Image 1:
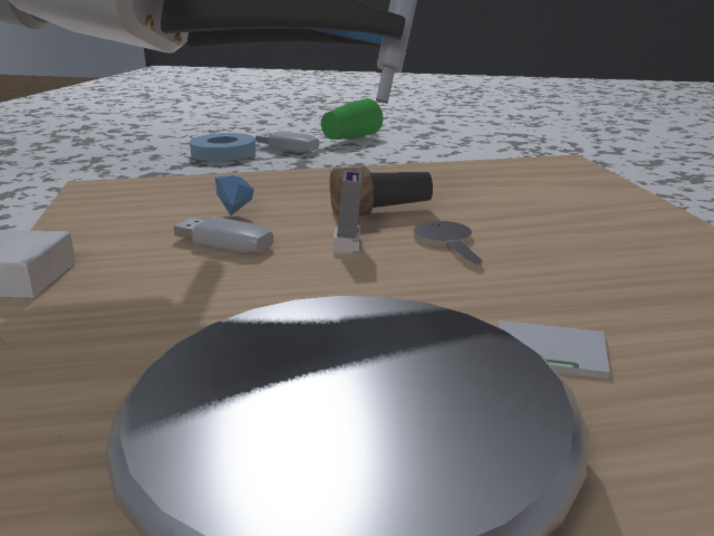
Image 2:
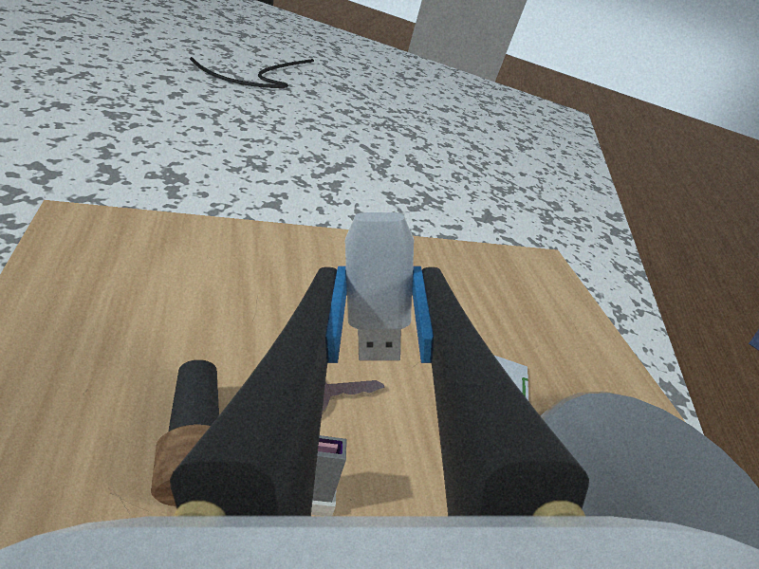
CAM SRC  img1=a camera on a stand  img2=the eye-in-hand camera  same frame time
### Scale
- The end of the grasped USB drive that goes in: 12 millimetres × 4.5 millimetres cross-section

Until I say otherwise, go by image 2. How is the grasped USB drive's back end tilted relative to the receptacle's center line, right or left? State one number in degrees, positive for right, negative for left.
-15
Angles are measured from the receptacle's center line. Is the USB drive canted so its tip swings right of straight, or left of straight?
Right
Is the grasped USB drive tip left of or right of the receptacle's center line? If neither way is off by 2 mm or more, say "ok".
right
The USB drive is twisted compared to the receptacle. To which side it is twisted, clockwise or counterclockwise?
Clockwise
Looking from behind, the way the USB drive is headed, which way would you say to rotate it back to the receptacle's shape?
Counterclockwise.
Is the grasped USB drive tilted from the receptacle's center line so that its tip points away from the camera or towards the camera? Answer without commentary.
towards
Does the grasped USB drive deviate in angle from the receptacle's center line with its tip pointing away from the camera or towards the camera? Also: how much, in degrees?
3° towards
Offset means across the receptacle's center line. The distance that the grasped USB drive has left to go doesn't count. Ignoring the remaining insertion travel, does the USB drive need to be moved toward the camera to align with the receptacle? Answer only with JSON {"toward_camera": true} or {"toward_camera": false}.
{"toward_camera": true}
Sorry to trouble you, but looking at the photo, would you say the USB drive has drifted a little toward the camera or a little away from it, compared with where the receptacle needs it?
away
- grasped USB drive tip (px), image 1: [382, 101]
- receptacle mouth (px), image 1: [352, 176]
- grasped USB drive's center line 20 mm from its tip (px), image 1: [394, 46]
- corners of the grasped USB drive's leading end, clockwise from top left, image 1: [376, 98], [388, 101], [387, 104], [376, 101]
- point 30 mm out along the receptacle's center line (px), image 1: [360, 101]
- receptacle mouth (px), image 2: [322, 445]
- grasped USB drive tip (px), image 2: [379, 356]
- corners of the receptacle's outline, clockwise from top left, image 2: [303, 435], [342, 441], [342, 454], [301, 449]
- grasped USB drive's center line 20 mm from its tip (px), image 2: [379, 296]
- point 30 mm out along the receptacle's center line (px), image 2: [342, 376]
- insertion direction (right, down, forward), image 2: [-0.24, 0.81, 0.53]
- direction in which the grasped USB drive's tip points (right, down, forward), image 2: [0.00, 0.89, 0.47]
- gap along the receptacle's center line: 32.5 mm
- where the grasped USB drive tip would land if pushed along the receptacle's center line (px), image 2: [355, 429]
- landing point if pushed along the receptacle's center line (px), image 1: [372, 185]
